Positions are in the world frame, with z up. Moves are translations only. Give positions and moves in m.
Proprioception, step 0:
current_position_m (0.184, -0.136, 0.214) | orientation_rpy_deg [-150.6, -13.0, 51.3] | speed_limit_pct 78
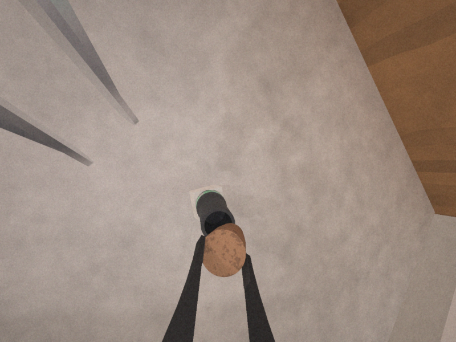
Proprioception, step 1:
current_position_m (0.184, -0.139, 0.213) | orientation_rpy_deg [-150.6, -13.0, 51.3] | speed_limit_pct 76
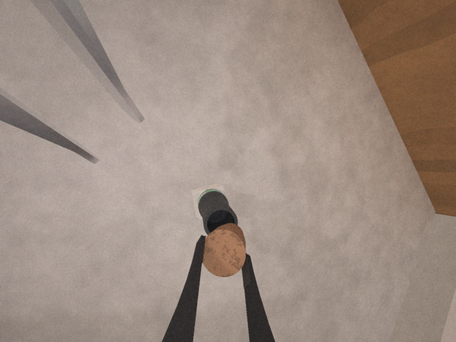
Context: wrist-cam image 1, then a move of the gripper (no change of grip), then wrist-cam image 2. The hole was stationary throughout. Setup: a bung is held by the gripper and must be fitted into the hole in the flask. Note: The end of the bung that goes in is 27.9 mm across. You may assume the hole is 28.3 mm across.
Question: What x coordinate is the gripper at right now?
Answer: 0.184 m
